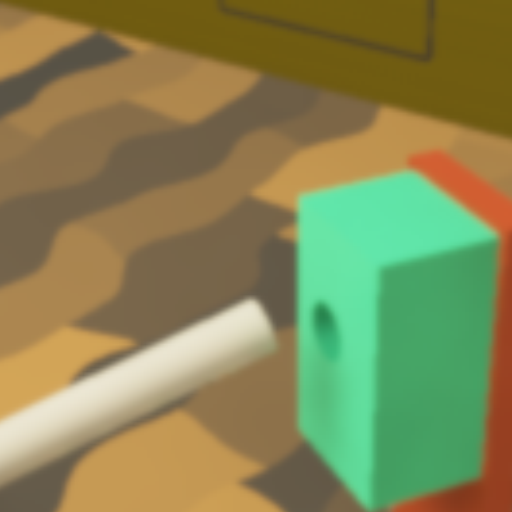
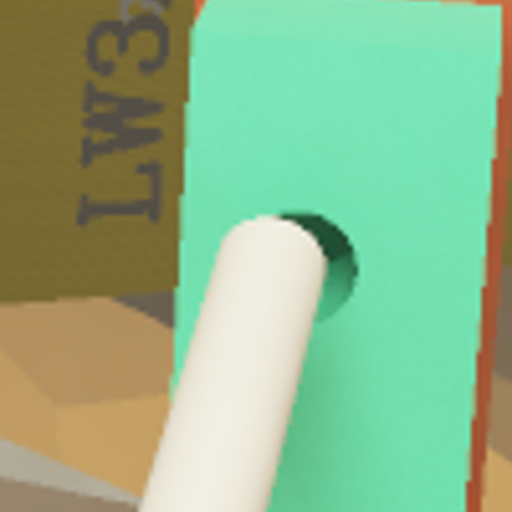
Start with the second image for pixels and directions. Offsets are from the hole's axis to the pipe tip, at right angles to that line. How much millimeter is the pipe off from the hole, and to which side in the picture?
2.3 mm to the left
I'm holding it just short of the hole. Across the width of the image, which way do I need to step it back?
To the right.
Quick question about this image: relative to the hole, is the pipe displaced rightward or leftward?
It's displaced leftward.
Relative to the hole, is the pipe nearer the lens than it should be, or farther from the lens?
Nearer
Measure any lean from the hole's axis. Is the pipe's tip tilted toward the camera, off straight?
Yes.
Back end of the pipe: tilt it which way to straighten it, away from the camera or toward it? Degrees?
Toward the camera, 17°
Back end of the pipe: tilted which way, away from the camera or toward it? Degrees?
Away from the camera, 17°
